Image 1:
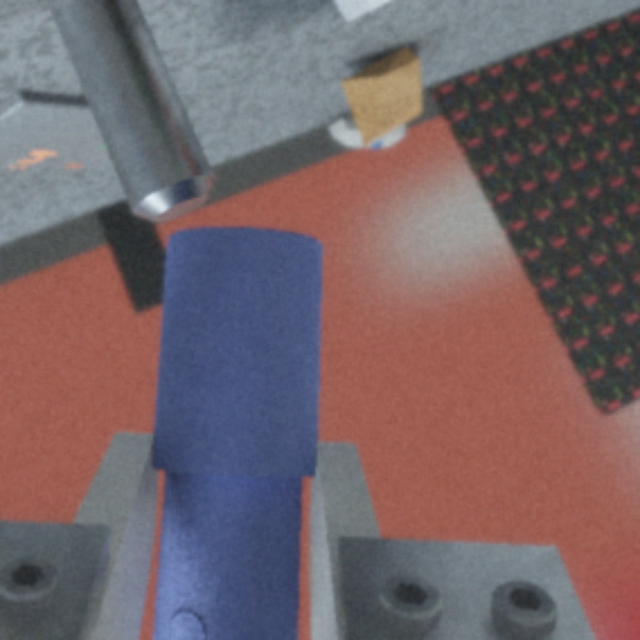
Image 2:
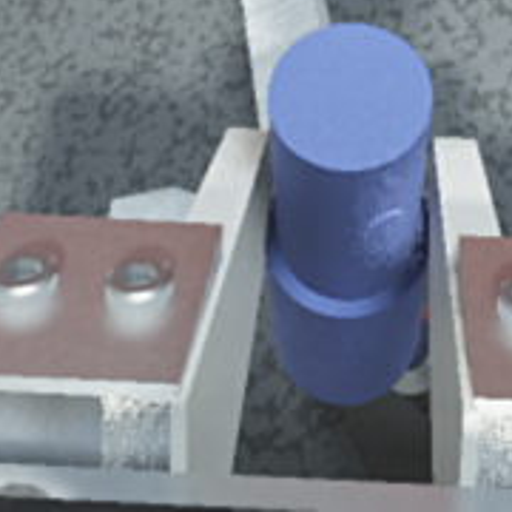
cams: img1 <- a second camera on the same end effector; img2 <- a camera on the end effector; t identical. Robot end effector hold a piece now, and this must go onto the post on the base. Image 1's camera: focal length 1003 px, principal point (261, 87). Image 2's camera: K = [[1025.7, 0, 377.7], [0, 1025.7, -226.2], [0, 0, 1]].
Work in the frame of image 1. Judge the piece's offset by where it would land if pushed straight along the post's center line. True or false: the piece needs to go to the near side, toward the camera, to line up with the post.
True
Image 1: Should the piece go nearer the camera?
Yes
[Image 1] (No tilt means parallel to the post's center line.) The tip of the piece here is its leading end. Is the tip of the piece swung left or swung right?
It's swung right.
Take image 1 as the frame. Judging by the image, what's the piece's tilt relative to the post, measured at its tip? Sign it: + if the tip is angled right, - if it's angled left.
26°
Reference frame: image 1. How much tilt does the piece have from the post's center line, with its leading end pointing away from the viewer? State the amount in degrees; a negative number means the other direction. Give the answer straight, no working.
1
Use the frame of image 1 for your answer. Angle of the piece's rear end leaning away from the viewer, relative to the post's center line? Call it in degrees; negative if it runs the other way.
-1
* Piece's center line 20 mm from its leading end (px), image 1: (236, 426)
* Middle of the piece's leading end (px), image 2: (346, 324)
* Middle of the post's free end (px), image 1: (180, 209)
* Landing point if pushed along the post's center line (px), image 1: (224, 191)
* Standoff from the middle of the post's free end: 6.2 mm
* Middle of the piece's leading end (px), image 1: (245, 240)
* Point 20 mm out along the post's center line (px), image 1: (251, 376)
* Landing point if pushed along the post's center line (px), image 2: (368, 343)
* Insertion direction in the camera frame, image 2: [0.42, 0.70, 0.58]
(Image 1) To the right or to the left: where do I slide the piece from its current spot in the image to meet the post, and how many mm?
To the left, 5.4 mm
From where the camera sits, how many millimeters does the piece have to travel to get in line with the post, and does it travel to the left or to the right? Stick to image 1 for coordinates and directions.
5.4 mm, to the left
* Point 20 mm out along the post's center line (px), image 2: (335, 273)
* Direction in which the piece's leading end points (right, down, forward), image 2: [-0.03, 0.76, 0.65]
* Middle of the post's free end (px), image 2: (408, 342)
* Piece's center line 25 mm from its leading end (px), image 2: (348, 226)
